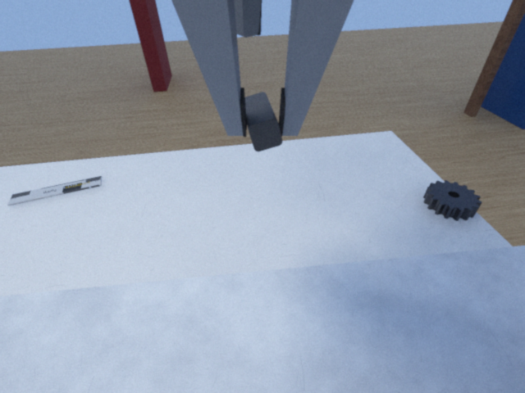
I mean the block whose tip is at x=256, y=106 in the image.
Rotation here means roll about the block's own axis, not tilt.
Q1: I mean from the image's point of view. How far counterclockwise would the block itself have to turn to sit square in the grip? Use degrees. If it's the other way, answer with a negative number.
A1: -15
